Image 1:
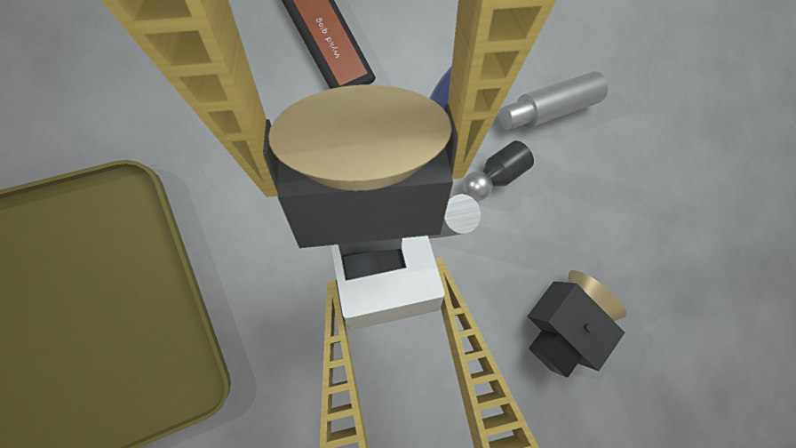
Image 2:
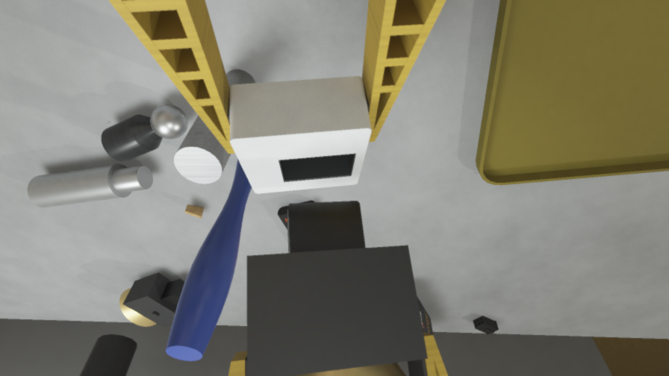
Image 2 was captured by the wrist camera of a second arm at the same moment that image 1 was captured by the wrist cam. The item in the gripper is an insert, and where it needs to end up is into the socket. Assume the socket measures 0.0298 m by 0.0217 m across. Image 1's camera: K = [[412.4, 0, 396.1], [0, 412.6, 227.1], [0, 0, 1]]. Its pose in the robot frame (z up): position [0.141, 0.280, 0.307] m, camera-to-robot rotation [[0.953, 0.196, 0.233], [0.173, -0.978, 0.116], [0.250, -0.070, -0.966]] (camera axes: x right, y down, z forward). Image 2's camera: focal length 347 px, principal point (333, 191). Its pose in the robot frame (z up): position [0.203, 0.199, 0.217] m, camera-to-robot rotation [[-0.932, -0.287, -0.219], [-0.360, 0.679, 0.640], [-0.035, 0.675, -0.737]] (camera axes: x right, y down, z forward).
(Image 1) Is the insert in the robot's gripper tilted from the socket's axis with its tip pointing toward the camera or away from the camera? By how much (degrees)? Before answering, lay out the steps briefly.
Tip at (369, 233)
50 mm back along its center line: (364, 168)
If it were straight, that would be at (361, 169)
The difference has a component of 0.3 px away from the camera
At about 2.24 px/mm, that's 0.3 / 2.24 = 0.1 mm
Its rear end leans asin(0.1 / 50) = 0° that way
=> 0°

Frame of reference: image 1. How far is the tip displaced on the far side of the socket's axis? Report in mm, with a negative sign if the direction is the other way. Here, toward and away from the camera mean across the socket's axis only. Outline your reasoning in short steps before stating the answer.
Image 1: tip at (369, 233), socket at (371, 253)
Image 2: tip at (321, 209), socket at (317, 168)
Let g be the gap along the axis, d the offset away from image 1's camera, and s the offset to the right in image 1
s ≈ 0.0 mm
In image 1 it looks 9.7 mm out along the axis: 0.42 g + 0.91 d = 9.7
In image 2 it looks 17.0 mm out along the axis: 0.91 g + 0.42 d - 0.05 s = 17.0
Solving: g = 17.5 mm, d = 2.6 mm
=> 2.6

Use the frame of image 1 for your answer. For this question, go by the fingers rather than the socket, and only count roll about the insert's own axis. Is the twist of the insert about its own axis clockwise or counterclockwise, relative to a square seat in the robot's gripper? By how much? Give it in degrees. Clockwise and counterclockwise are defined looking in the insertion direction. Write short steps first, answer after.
Across its tip, its midline runs from (340, 236) to (397, 230)
Square in the fingers, that would run from (340, 236) to (397, 230)
So it's rolled about 0°
=> 0°

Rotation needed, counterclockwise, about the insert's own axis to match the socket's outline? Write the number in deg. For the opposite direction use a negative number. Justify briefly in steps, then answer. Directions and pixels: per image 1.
Across its tip, its midline runs from (340, 236) to (397, 230)
Matched to the socket, that would run from (341, 238) to (397, 227)
So it's rolled about 6° clockwise
=> 6

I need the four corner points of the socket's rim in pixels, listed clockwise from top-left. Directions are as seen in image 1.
(339, 241), (395, 229), (405, 267), (346, 279)

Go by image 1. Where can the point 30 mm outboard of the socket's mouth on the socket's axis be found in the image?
(368, 225)

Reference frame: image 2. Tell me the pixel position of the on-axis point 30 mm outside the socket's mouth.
(325, 237)

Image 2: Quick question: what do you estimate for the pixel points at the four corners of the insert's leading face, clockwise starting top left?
(289, 203), (357, 200), (348, 215), (288, 218)

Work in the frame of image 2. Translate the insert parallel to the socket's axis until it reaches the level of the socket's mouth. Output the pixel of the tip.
(317, 171)

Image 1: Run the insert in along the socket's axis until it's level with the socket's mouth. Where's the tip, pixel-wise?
(371, 249)
